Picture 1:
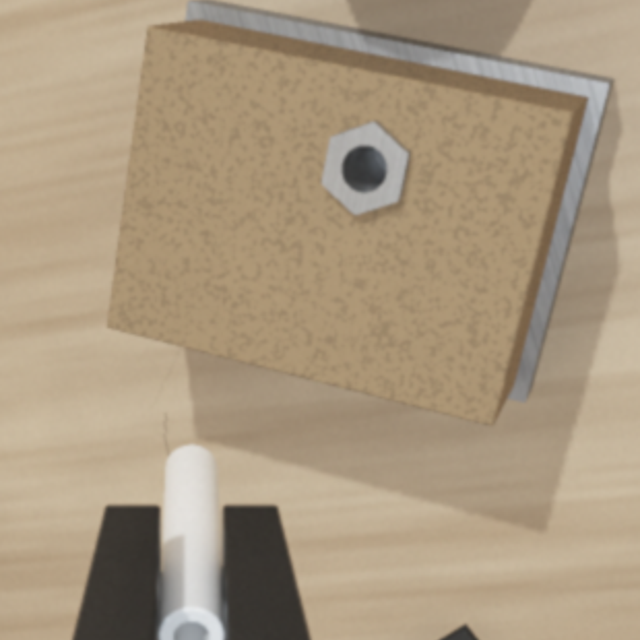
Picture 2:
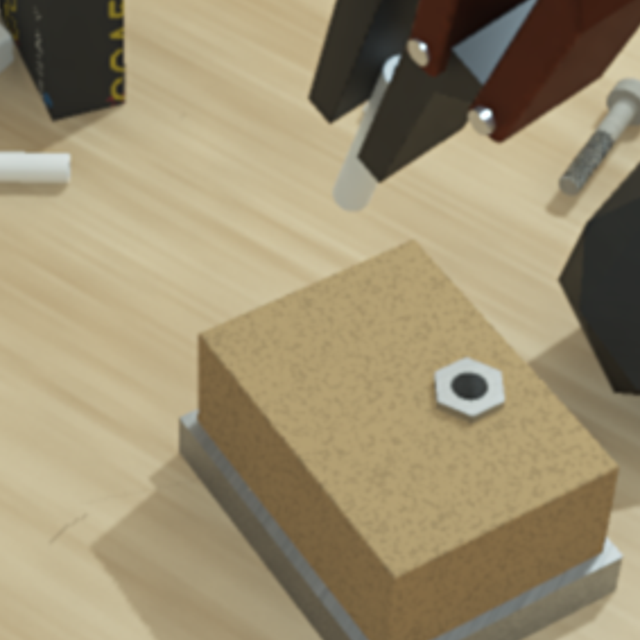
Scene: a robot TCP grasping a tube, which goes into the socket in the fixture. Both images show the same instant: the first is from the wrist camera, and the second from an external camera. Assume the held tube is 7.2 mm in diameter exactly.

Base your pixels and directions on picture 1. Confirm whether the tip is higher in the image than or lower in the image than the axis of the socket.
lower
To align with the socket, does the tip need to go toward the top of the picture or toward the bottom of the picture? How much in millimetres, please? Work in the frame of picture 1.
31.8 mm up
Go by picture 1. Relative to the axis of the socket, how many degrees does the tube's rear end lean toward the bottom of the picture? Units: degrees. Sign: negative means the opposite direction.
5
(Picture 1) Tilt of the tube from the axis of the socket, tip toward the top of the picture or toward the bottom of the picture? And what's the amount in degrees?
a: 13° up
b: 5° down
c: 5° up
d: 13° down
c
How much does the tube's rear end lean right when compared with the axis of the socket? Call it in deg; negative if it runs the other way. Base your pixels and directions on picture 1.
19
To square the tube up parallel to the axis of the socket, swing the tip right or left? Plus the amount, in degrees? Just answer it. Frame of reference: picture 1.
19° right
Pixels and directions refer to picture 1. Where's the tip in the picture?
(191,469)
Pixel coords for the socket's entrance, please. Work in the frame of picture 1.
(364,169)
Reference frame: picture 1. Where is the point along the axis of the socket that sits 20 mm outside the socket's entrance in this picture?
(336,185)
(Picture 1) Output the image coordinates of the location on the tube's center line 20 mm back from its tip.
(191,533)
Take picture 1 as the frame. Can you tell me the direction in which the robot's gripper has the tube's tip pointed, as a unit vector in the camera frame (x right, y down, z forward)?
[0.00, -0.45, 0.89]
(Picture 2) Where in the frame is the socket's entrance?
(469,386)
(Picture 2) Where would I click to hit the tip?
(351,194)
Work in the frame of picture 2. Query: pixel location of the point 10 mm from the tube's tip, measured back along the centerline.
(362,169)
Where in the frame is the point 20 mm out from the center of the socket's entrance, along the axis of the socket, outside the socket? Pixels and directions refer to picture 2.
(477,321)
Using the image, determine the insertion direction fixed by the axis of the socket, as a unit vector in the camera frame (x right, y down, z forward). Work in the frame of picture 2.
[-0.03, 0.70, 0.72]
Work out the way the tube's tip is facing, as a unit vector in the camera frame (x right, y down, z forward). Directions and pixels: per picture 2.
[-0.18, 0.44, 0.88]
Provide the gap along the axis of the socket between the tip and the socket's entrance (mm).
71.7
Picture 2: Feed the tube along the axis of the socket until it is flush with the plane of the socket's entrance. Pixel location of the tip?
(335,443)
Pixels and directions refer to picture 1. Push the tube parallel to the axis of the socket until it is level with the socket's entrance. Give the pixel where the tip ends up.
(320,347)
